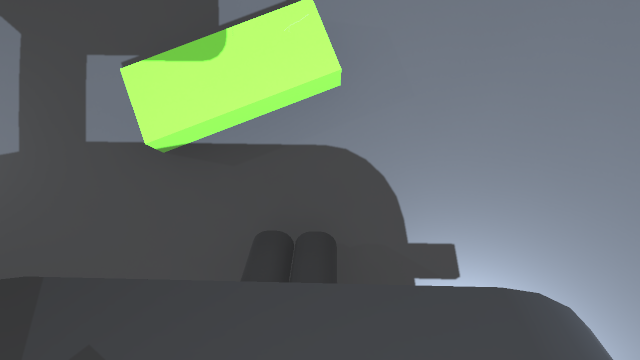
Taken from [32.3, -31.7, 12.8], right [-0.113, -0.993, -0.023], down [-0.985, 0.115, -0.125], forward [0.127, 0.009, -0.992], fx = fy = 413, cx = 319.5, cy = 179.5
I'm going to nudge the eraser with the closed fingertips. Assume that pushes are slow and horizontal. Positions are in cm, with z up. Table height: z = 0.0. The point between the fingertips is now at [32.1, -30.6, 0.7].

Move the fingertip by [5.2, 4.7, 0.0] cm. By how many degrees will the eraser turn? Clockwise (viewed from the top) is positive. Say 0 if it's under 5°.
31

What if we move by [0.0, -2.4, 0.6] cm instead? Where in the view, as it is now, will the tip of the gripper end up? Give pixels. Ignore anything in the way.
[378, 235]
